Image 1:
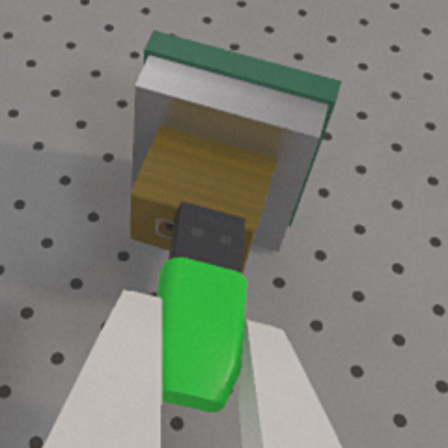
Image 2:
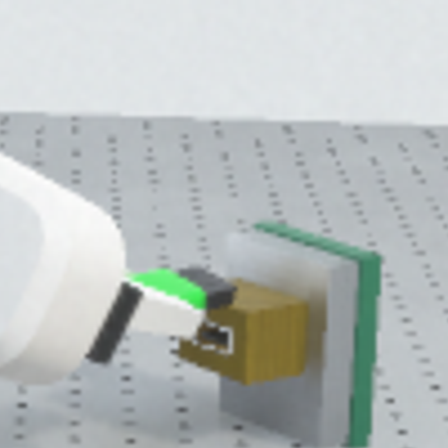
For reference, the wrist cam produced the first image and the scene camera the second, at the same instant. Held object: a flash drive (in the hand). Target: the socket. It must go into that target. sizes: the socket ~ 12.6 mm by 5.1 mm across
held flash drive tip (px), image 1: (209, 215)
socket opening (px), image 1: (188, 235)
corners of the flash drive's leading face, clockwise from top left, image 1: (181, 200), (245, 217), (236, 229), (174, 212)
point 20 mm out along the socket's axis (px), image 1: (155, 325)
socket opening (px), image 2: (211, 336)
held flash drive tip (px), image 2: (216, 284)
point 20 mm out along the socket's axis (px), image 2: (140, 348)
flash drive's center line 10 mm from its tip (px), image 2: (186, 291)
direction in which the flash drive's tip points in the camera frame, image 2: [0.68, -0.18, 0.71]
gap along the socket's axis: 2.4 mm
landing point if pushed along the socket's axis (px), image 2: (224, 283)
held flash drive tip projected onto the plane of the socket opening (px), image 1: (213, 204)

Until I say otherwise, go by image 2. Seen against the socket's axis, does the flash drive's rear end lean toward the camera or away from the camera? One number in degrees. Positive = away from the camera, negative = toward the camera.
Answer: -11

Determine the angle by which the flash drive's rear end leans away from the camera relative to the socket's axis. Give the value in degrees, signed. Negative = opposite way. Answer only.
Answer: -11

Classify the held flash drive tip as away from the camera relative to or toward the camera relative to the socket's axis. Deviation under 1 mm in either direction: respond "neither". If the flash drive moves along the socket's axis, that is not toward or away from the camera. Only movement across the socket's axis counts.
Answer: toward

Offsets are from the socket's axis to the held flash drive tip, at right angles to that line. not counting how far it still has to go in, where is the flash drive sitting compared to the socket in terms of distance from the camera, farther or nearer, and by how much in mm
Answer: nearer, 7.7 mm

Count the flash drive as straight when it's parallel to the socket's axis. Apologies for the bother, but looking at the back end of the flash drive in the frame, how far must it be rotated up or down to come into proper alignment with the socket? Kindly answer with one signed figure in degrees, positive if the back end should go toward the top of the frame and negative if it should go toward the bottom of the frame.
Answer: +3°

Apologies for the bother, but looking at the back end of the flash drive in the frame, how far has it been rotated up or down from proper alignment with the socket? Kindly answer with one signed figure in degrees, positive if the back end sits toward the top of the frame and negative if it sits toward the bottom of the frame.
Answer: -3°

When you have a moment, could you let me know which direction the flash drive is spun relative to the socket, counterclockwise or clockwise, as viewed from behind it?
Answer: Clockwise

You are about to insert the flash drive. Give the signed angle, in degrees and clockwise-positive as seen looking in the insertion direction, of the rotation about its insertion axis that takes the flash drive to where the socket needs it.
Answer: -13°

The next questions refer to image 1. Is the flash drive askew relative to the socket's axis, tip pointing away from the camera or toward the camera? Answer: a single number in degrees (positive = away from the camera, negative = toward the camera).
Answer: 2
